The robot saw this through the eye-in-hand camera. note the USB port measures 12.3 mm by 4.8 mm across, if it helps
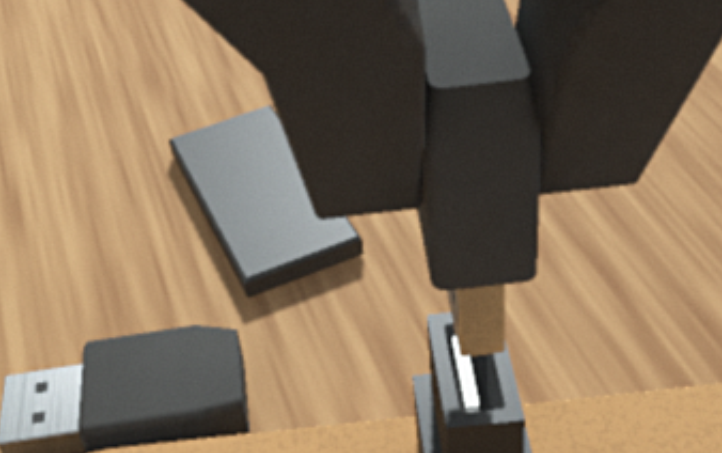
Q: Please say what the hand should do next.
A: It's lined up and straight, so guide it straight in.
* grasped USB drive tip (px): (472, 311)
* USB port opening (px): (473, 364)
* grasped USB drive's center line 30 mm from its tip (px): (468, 77)
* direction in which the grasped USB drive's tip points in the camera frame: [0.11, 0.77, 0.63]
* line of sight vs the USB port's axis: 39.1 deg
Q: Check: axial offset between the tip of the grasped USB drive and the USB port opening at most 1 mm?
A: no
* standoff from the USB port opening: 8.7 mm
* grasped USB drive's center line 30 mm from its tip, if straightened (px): (468, 77)
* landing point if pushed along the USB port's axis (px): (473, 365)
